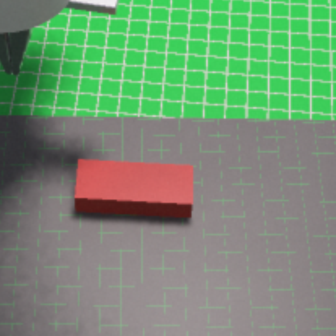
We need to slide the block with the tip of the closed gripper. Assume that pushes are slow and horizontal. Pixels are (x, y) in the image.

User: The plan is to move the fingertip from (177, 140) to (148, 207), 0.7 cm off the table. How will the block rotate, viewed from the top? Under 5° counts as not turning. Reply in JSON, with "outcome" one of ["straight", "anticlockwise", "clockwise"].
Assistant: {"outcome": "clockwise"}
